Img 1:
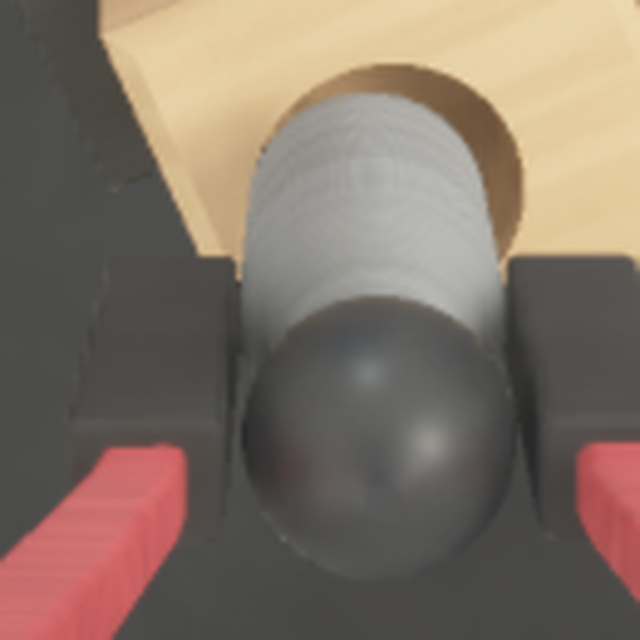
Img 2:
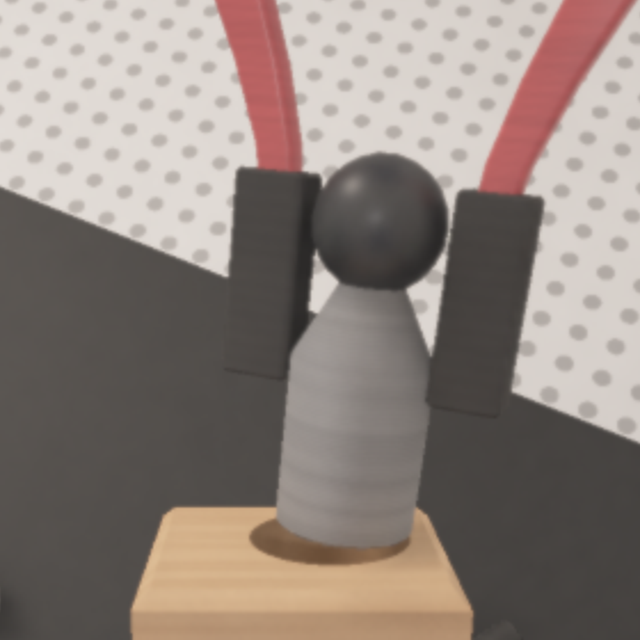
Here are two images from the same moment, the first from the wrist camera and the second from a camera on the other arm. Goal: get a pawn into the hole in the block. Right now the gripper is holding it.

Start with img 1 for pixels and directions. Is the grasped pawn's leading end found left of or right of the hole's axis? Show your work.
Leading end at [366, 203], hole at [388, 196]
Gap along the axis ≈ 2.0 mm
Pushed straight in, it lands at [362, 193]
Its miss has a component of 23.3 px left
Scale that way ≈ 13.55 px/mm
Offset = 23.3 / 13.55 = 1.7 mm
=> Left
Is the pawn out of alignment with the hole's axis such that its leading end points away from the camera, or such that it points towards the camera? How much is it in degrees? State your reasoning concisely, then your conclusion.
Leading end at [366, 203]
30 mm back along its center line: [376, 386]
If it were straight, that would be at [426, 387]
The difference has a component of 16.8 px towards the camera
At about 15.73 px/mm, that's 16.8 / 15.73 = 1.1 mm
Its rear end leans asin(1.1 / 30) = 2° that way, so its leading end points away from the camera
=> Away, 2°
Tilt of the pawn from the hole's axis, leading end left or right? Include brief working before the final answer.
Leading end at [366, 203]
30 mm back along its center line: [376, 386]
If it were straight, that would be at [426, 387]
The difference has a component of 46.8 px left
At about 17.04 px/mm, that's 46.8 / 17.04 = 2.7 mm
Its rear end leans asin(2.7 / 30) = 5° that way, so its leading end points right
=> Right
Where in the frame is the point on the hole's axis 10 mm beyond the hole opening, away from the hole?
[407, 248]
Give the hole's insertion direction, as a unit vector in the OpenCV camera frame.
[-0.11, -0.17, 0.98]
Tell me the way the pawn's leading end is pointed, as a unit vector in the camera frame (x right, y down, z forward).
[-0.01, -0.17, 0.99]
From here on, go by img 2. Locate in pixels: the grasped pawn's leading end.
[343, 524]
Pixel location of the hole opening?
[329, 536]
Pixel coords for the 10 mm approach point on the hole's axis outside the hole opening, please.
[331, 460]
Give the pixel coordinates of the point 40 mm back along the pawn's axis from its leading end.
[384, 188]
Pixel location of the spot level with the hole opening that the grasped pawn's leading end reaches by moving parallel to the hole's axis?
[343, 539]
